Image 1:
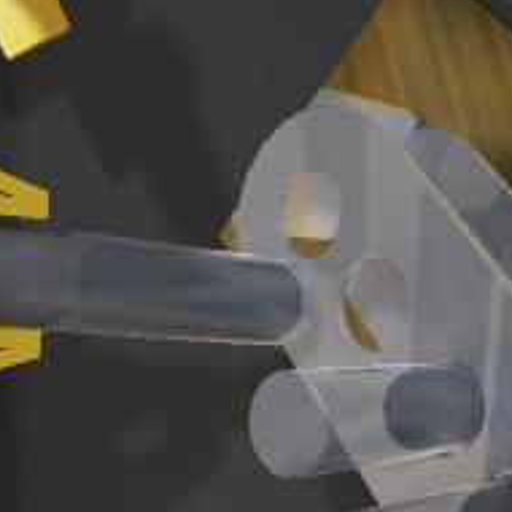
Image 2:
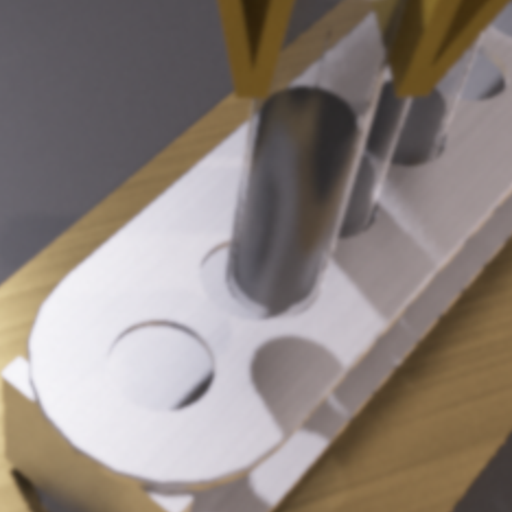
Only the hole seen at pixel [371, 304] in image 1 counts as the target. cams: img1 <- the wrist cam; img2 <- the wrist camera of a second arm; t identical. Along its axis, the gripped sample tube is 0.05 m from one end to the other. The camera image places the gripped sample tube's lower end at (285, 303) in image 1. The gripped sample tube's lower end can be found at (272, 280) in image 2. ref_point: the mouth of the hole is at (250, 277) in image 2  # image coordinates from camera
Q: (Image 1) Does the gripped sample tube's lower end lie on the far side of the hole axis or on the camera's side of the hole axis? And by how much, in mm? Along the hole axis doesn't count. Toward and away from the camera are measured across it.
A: 7.0 mm to the far side
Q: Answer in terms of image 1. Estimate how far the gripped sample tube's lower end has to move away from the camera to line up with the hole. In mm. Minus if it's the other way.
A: -7.0
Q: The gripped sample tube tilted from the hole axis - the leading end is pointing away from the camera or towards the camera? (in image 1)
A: towards
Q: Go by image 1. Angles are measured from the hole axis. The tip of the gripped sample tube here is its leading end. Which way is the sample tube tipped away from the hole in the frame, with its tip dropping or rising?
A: dropping
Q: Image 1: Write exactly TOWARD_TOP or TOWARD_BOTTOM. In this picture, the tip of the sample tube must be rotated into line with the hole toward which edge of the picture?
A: TOWARD_TOP
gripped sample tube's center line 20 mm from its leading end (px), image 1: (157, 290)
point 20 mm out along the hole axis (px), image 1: (262, 301)
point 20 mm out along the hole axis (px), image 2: (276, 171)
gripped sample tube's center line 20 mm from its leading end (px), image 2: (296, 174)
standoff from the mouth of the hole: 9.1 mm
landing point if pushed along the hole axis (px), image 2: (260, 325)
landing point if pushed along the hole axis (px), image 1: (332, 304)
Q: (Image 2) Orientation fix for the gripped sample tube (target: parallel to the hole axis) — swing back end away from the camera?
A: yes
